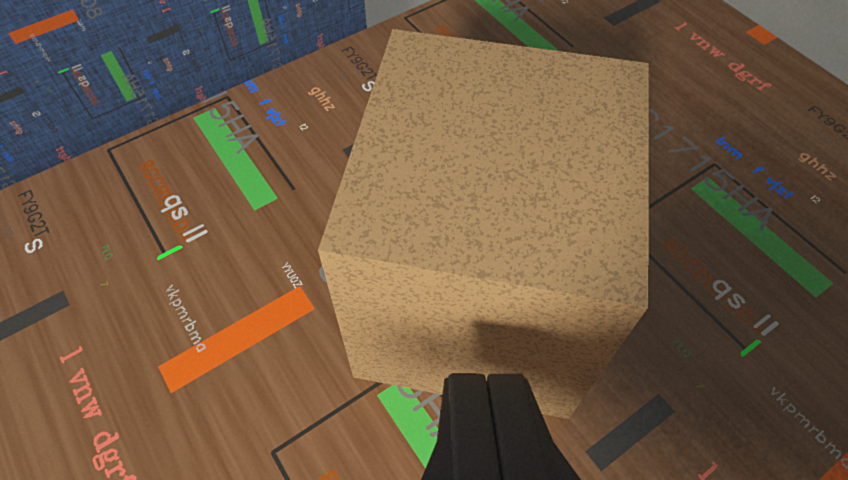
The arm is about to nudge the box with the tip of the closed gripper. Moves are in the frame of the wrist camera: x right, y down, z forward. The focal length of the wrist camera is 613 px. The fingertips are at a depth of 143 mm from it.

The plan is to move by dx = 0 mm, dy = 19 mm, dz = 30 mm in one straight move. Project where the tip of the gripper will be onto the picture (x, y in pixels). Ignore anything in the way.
(473, 452)

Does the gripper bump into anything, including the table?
No

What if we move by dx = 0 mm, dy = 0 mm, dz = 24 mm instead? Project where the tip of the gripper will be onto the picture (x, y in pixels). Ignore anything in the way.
(475, 391)

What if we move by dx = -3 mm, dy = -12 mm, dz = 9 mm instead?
(467, 358)
